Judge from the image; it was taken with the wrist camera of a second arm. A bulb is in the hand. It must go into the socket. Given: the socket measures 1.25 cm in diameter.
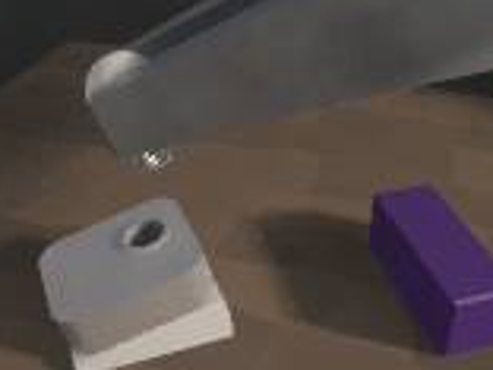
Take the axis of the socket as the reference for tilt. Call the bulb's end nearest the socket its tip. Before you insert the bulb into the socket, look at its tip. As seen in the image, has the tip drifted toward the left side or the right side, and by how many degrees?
The right side, 3 degrees

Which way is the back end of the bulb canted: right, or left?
It's canted left.

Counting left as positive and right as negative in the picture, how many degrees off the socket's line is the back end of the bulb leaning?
3°

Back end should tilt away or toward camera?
away

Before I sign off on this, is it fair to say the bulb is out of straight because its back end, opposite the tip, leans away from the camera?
No

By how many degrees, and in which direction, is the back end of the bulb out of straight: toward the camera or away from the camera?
6°, toward the camera

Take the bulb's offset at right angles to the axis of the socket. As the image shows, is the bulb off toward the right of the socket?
Yes

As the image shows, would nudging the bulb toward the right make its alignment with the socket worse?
Yes

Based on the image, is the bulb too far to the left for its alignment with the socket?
No
